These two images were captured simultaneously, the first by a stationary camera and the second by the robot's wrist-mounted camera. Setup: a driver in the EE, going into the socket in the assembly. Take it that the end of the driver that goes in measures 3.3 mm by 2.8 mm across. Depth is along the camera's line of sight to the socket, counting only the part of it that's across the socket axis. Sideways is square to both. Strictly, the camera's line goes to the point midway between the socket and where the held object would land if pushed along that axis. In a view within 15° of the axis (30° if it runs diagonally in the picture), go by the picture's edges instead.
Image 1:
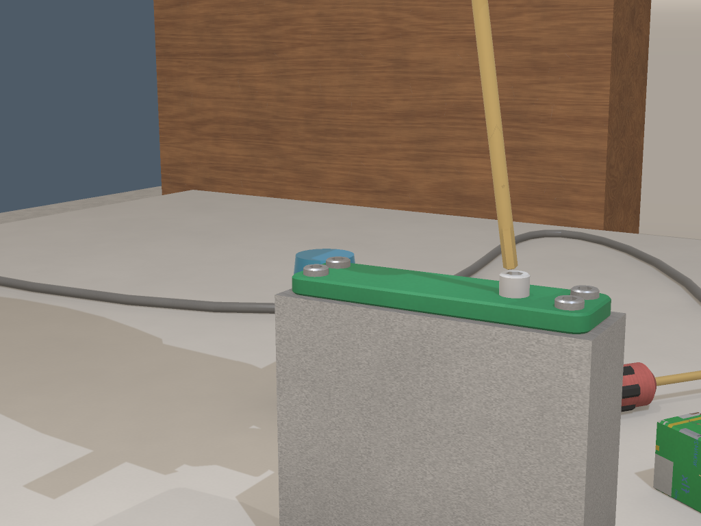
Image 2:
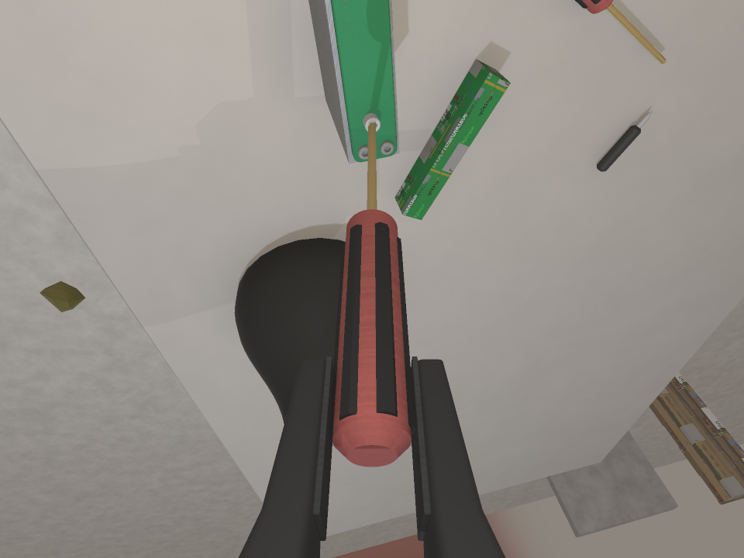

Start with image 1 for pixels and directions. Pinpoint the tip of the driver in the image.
(510, 267)
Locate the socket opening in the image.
(514, 273)
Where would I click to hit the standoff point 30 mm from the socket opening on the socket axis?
(518, 140)
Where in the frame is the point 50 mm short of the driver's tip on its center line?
(485, 47)
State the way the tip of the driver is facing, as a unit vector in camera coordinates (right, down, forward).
[0.16, 0.92, 0.36]
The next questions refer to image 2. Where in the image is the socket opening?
(373, 125)
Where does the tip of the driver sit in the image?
(372, 126)
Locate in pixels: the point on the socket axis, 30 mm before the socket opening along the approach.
(390, 162)
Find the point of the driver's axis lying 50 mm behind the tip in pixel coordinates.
(372, 191)
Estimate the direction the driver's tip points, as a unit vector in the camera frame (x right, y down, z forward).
[0.00, -0.70, 0.72]
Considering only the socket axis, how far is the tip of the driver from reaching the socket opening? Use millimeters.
1.5 mm
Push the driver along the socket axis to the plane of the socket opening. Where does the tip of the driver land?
(371, 124)
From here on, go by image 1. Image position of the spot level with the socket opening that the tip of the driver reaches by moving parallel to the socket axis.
(510, 273)
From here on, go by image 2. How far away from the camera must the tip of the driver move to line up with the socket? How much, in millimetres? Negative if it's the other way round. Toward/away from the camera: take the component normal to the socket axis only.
+0.9
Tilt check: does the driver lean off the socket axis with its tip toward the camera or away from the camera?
away
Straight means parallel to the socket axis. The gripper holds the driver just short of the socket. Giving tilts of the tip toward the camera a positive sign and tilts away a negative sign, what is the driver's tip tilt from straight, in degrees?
-7°
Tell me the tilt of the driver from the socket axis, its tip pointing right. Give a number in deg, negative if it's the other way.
+11
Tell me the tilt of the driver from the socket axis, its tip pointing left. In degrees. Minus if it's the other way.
-11
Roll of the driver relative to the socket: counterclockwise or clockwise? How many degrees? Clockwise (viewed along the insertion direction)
Hard to tell from this view: probably between 22° clockwise and 9° counterclockwise. A closer look or another angle would help.
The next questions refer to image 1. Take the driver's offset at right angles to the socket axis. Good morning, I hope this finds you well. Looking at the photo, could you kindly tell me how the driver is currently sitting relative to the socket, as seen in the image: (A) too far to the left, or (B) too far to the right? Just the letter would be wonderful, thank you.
A
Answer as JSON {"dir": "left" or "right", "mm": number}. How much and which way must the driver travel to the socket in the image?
{"dir": "right", "mm": 0.9}
